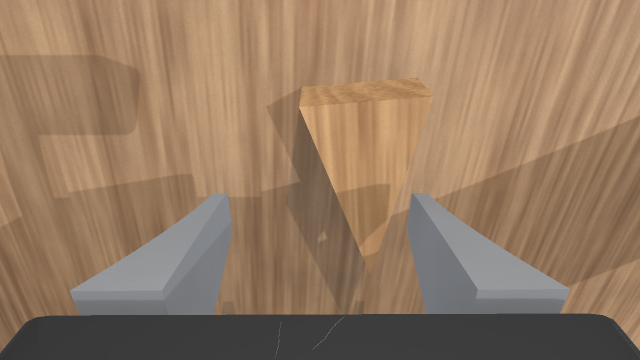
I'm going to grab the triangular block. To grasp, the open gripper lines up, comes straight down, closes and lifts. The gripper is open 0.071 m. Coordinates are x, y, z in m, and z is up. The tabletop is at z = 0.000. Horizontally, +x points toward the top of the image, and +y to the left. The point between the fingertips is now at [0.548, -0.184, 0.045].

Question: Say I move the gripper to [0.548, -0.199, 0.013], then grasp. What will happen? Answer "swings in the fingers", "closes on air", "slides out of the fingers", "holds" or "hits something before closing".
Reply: holds

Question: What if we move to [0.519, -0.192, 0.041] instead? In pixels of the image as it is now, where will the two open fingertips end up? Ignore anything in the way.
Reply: [257, 262] and [418, 261]

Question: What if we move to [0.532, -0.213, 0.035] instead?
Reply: [304, 229] and [466, 229]

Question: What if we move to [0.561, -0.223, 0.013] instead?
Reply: [326, 147] and [484, 147]

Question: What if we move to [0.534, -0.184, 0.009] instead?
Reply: [247, 194] and [391, 194]

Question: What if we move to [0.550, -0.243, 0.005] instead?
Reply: [366, 161] and [513, 160]
